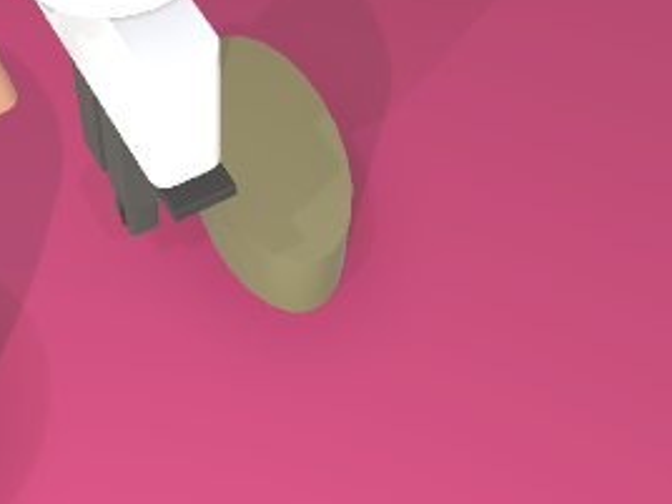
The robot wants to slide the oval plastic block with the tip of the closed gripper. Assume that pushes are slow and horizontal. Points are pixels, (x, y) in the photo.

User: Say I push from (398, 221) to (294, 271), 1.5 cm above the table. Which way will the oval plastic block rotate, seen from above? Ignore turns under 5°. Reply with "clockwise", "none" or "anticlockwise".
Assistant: clockwise

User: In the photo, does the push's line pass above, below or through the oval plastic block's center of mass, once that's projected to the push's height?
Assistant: Below it

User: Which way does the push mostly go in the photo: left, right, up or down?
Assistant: left
